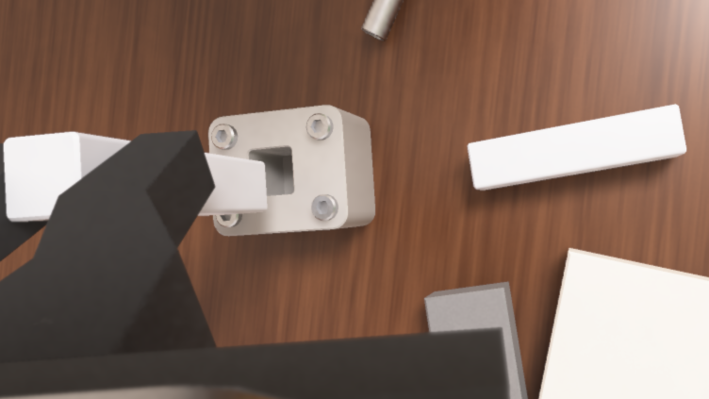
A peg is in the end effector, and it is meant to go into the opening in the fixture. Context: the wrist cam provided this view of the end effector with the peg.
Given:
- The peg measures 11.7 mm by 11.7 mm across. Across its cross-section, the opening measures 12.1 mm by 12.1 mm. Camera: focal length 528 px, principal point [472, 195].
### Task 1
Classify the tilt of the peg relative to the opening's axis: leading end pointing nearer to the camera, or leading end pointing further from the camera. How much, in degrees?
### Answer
further, 4°
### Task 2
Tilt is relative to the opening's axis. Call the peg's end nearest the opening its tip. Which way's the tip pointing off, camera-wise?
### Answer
Away from the camera.
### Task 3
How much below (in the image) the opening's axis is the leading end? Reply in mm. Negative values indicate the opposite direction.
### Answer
+4.4
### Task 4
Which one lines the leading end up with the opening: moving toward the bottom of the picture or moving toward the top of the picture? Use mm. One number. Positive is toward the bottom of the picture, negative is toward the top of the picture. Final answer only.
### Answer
-4.4
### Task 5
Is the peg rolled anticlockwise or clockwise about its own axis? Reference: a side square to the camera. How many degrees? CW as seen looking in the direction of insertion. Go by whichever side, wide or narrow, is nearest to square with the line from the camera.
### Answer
anticlockwise, 7°
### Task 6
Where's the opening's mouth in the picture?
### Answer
[270, 172]
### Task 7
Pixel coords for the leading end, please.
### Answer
[243, 188]
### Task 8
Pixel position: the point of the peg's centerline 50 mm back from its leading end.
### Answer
[46, 177]
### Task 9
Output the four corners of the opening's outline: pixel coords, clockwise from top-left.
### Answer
[247, 150], [290, 146], [293, 194], [250, 197]
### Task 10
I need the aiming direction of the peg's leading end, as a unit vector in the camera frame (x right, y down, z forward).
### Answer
[0.12, 0.02, 0.99]
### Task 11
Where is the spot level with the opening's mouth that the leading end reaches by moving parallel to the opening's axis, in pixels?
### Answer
[269, 189]
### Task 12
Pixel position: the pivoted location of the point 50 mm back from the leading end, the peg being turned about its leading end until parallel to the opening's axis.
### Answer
[25, 179]
